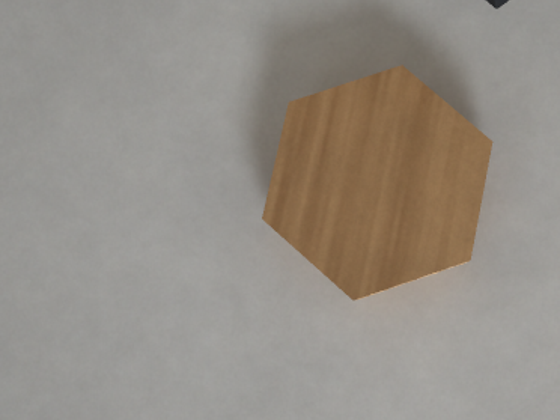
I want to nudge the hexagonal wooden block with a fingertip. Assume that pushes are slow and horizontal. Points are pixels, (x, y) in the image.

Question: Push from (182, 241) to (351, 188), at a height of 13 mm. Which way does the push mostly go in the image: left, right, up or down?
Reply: right

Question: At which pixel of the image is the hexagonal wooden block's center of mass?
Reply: (379, 184)

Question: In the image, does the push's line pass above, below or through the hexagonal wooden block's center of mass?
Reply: Through it

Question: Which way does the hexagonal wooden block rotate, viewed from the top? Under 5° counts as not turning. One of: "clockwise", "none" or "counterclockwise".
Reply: none
